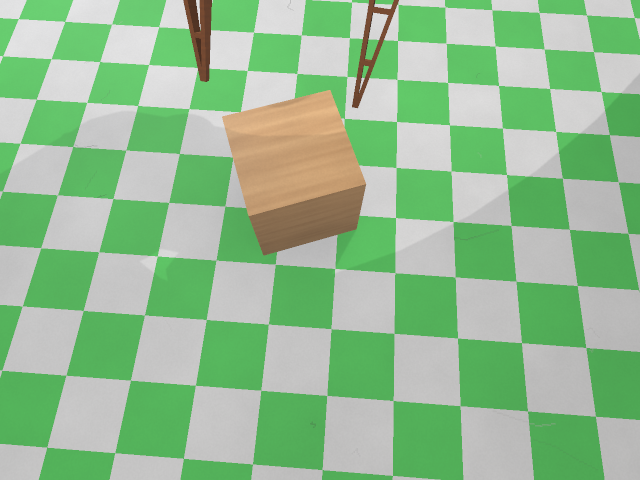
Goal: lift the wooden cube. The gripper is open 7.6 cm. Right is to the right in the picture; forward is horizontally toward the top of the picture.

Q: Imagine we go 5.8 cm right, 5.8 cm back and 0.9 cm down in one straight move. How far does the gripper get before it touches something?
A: About 5.2 cm
